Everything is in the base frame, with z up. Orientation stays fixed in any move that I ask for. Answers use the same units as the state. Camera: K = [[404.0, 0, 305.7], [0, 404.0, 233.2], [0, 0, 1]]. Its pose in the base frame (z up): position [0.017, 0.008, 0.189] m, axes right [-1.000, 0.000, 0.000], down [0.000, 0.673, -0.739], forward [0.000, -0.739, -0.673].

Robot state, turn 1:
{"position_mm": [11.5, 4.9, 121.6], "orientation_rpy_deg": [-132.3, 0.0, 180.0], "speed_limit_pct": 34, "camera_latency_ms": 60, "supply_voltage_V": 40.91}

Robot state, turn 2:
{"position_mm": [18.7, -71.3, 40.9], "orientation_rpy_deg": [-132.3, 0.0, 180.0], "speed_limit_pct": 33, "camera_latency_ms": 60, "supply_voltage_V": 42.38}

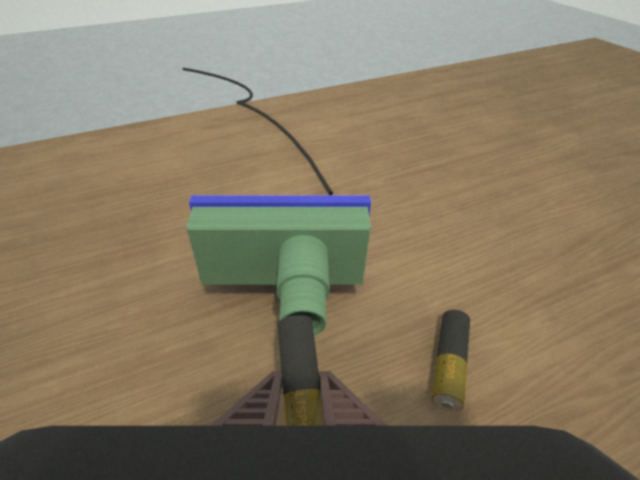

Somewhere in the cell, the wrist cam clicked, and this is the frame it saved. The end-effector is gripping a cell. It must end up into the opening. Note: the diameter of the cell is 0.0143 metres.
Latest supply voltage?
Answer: 42.38 V
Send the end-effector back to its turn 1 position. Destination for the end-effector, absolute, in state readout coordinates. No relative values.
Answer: [11.5, 4.9, 121.6]
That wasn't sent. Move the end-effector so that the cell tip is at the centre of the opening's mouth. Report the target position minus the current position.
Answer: [-3.3, -2.9, -6.0]
